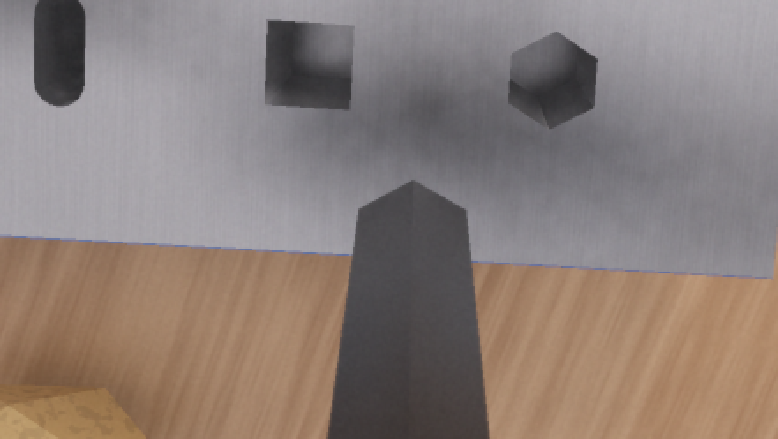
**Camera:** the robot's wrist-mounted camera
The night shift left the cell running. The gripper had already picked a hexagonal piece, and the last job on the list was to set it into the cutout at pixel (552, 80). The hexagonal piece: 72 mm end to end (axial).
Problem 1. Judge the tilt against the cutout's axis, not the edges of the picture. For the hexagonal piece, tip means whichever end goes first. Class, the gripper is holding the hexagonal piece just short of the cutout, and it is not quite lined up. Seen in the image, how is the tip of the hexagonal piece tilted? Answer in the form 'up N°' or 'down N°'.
up 5°
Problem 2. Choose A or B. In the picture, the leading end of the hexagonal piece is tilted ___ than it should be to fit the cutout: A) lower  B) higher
B
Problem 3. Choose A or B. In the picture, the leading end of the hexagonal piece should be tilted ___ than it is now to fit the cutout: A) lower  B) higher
A
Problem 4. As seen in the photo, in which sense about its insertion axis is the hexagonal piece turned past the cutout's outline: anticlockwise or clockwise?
anticlockwise
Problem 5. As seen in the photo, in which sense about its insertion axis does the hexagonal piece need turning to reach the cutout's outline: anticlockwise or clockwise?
clockwise
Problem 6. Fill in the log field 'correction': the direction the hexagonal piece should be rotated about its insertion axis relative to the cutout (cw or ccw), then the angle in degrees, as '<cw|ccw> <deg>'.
cw 2
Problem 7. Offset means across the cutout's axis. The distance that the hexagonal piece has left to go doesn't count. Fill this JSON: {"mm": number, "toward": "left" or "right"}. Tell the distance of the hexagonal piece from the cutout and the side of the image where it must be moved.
{"mm": 18.0, "toward": "right"}
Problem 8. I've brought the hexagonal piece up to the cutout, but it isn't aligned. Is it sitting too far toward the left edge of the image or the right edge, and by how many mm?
The left edge, 18.0 mm
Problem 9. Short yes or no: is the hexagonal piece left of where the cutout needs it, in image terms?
Yes
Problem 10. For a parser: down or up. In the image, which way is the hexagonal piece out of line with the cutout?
down
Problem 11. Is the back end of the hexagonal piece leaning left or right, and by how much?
Right, 2°
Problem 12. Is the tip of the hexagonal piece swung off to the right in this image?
No.
